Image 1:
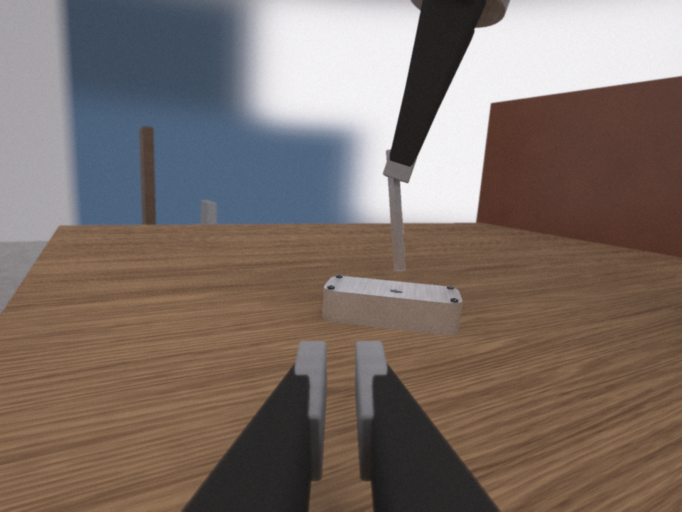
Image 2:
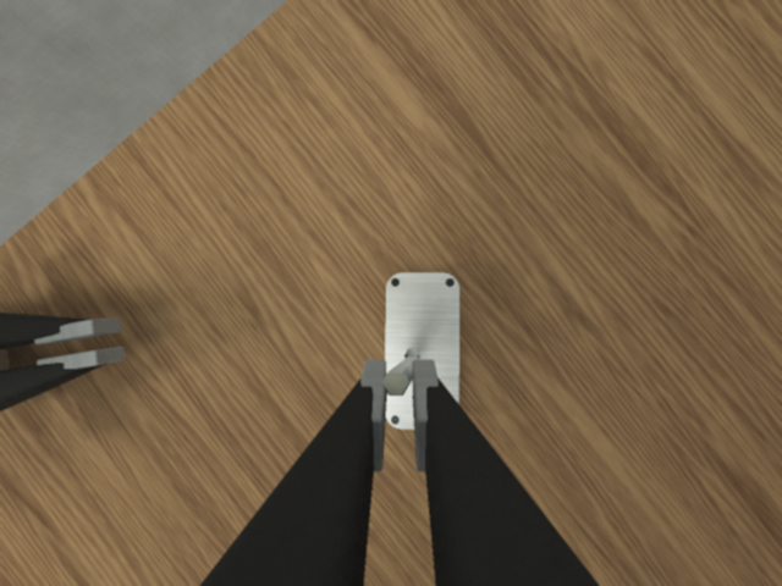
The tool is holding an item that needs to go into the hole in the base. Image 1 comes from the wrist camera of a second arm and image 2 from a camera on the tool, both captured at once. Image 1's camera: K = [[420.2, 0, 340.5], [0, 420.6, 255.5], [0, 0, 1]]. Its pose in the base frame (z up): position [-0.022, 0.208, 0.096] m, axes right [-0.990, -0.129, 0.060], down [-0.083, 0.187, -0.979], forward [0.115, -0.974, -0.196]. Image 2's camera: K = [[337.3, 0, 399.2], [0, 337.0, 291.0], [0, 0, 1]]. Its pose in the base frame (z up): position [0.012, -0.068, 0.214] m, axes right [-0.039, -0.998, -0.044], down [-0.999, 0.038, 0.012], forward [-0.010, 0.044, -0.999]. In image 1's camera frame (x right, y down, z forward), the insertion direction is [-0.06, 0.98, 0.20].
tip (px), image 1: [399, 269]
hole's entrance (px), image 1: [396, 291]
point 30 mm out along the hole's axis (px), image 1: [400, 246]
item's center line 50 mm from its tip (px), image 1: [394, 193]
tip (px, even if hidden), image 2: [412, 363]
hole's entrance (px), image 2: [412, 356]
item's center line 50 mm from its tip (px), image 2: [403, 373]
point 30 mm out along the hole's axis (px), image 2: [412, 368]
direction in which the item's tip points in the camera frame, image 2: [0.10, 0.13, 0.99]
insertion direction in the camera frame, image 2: [0.04, -0.01, 1.00]
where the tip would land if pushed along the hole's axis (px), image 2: [412, 358]
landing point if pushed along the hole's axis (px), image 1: [397, 291]
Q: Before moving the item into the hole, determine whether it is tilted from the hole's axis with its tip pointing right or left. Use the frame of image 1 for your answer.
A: right
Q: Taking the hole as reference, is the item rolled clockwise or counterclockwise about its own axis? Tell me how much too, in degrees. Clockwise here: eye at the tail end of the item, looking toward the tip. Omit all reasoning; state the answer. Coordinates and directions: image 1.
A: 0 deg
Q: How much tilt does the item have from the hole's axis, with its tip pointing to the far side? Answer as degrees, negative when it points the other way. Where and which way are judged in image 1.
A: 3
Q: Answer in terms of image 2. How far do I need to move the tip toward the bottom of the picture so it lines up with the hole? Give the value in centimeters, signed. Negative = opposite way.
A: -0.10
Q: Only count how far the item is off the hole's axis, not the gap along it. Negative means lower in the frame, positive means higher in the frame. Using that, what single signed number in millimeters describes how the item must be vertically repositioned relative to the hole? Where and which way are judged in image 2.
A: +1.0 mm
